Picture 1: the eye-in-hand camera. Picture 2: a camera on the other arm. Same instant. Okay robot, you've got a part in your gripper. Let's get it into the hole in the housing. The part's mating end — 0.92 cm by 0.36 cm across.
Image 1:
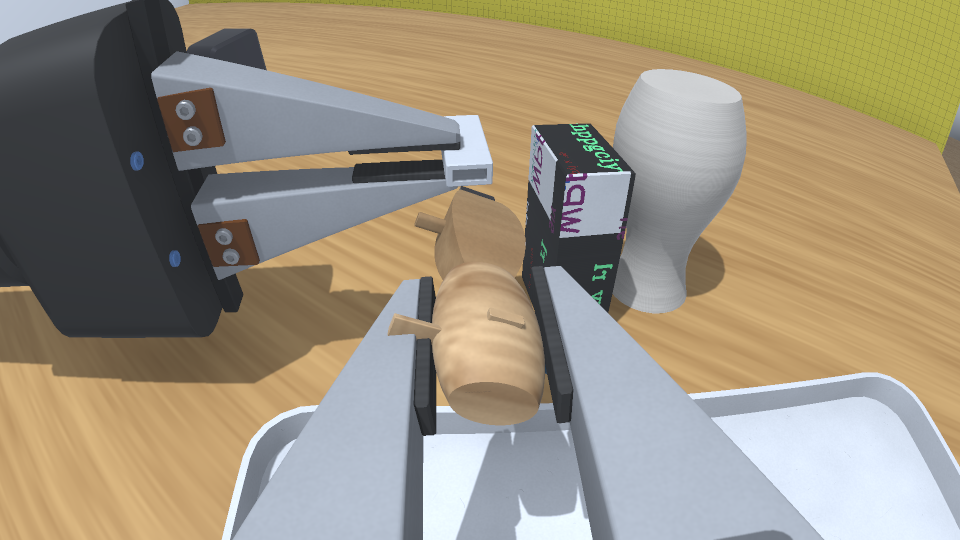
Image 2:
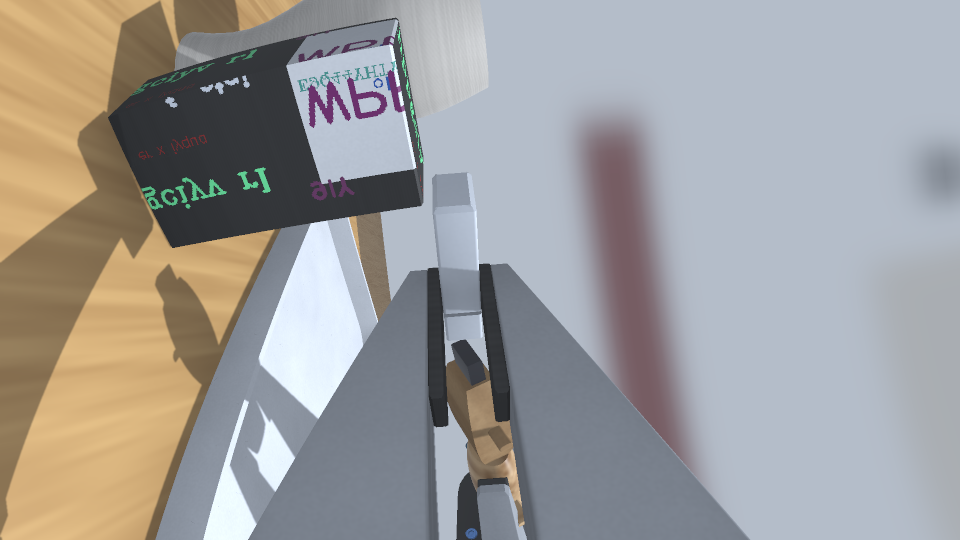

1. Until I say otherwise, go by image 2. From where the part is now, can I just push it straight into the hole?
No. Tilt the part's tail end 6.0° left and 4.8° farther from the camera, pivoting on its leading end. Turn it 21.9° counterclockwise, as seen from its tail end. Then push it straight in.
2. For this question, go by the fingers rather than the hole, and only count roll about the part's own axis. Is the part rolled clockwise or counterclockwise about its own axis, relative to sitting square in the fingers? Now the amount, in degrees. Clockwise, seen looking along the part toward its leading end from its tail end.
clockwise, 26.7°
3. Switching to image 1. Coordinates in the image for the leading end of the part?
(474, 196)
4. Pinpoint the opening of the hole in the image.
(469, 175)
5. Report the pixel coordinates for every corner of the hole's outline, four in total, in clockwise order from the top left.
(452, 170), (487, 168), (486, 180), (452, 182)
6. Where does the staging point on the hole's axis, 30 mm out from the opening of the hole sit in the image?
(485, 244)
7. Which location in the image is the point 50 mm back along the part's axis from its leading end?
(487, 330)
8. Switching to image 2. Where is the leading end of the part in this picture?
(466, 352)
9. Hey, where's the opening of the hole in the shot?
(462, 318)
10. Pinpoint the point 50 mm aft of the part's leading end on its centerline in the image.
(494, 471)
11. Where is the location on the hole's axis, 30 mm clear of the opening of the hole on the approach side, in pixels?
(470, 402)
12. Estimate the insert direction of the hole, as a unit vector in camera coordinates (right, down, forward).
[-0.02, -0.77, -0.64]
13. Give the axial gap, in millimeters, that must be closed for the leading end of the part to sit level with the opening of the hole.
11 mm
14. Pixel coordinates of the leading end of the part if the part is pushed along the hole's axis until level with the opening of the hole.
(463, 318)
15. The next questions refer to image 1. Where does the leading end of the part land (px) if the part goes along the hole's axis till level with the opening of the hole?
(470, 175)
